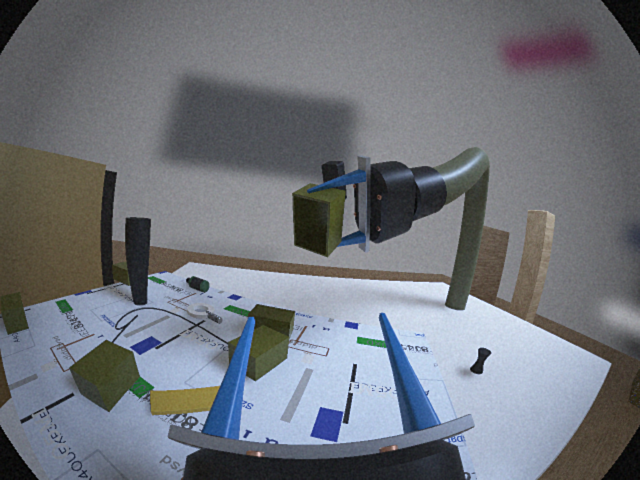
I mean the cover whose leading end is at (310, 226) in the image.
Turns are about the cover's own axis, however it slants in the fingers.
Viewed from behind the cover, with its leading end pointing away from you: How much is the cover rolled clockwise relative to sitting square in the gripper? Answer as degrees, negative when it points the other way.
-7
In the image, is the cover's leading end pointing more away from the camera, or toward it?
Toward
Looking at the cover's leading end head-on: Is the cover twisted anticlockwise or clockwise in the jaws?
Clockwise
